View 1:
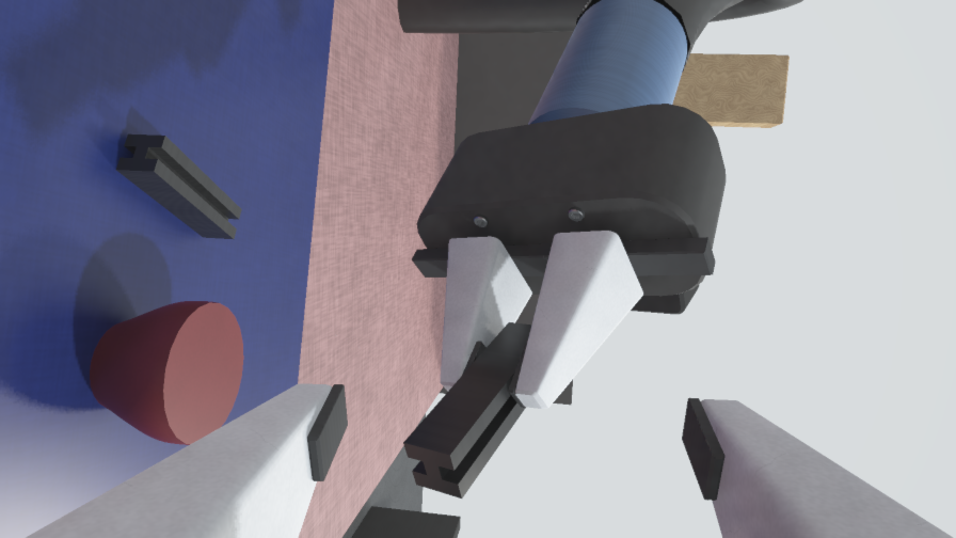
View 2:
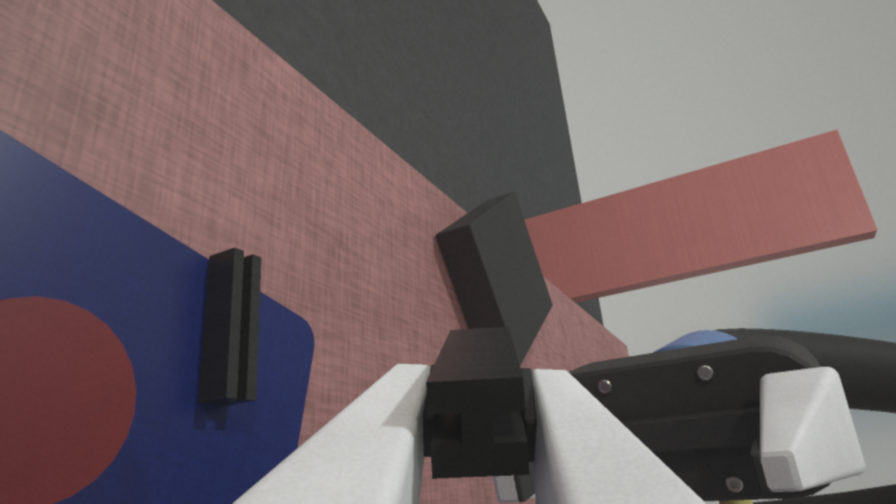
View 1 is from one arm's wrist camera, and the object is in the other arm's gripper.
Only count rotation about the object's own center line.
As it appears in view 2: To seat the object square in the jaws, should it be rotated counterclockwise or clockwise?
clockwise

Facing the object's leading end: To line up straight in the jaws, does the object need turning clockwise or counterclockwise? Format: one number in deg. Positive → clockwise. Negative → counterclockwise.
-5

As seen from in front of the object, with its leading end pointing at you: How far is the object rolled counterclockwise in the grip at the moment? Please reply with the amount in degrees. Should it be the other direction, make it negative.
-5

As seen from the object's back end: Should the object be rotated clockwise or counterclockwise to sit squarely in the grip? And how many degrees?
5° clockwise
